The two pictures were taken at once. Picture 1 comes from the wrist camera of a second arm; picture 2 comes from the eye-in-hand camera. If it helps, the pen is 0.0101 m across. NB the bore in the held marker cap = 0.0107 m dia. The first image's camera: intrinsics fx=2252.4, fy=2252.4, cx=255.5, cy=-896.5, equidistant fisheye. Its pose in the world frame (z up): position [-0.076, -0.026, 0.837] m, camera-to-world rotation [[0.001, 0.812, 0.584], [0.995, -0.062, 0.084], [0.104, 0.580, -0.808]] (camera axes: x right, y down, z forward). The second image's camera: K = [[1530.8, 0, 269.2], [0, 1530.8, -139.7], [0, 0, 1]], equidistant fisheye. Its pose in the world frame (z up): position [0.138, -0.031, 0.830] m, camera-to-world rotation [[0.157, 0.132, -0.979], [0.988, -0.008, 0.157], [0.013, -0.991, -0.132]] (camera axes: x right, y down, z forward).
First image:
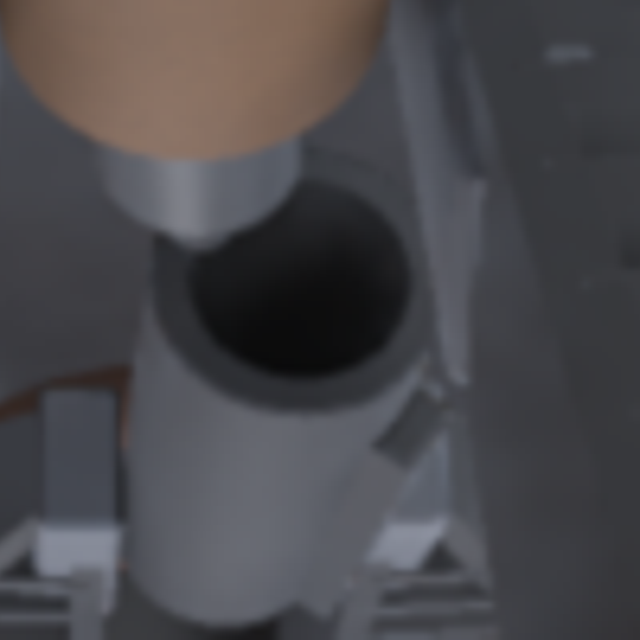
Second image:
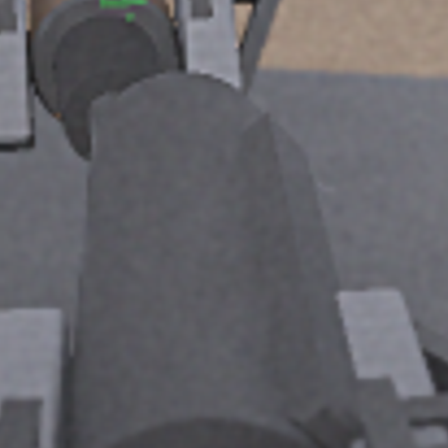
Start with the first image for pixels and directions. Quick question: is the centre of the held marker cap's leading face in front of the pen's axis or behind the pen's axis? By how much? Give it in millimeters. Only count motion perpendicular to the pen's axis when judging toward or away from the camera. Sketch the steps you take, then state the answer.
The first image: leading end at (300, 277), pen at (201, 219)
The second image: leading end at (182, 155), pen at (122, 162)
Let g be the gap along the axis, d the offset away from the first image's camera, and s the offset to the right in the first image
s ≈ 4.6 mm
In the first image it looks 3.0 mm out along the axis: 0.37 g - 0.93 d + 0.05 s = 3.0
In the second image it looks 0.3 mm out along the axis: 0.39 g + 0.92 d + 0.03 s = 0.3
Solving: g = 3.8 mm, d = -1.5 mm
Answer: in front, 1.5 mm
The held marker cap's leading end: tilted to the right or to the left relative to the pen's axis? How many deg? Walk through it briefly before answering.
Leading end at (300, 277)
30 mm back along its center line: (246, 448)
If it were straight, that would be at (288, 447)
The difference has a component of 41.3 px to the left
At about 17.18 px/mm, that's 41.3 / 17.18 = 2.4 mm
Its back end leans asin(2.4 / 30) = 5° that way, so its leading end points to the right
Answer: right, 5 degrees
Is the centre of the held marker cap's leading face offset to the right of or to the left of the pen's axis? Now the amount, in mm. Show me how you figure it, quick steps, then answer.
Leading end at (300, 277), pen at (201, 219)
Gap along the axis ≈ 3.8 mm
Pushed straight on, it lands at (301, 249)
Its miss has a component of 101.0 px to the right
Scale that way ≈ 21.86 px/mm
Offset = 101.0 / 21.86 = 4.6 mm
Answer: right, 4.6 mm
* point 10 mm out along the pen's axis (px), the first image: (204, 291)
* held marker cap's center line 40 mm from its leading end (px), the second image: (199, 440)
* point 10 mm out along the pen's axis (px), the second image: (131, 214)
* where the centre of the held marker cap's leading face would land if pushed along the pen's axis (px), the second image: (177, 138)
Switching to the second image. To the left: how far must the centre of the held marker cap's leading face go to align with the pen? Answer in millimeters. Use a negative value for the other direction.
4.7
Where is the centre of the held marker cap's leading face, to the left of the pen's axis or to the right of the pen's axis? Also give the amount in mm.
right, 4.7 mm
